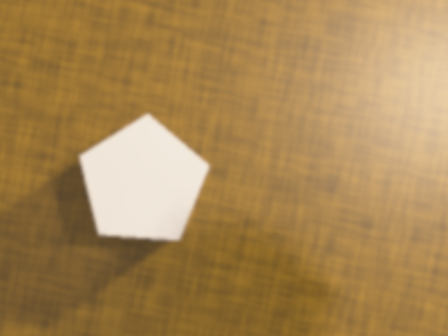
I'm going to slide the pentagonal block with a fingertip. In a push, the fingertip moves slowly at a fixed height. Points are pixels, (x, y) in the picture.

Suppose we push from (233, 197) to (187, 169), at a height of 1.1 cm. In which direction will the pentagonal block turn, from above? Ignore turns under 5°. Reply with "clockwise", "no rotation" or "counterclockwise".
counterclockwise
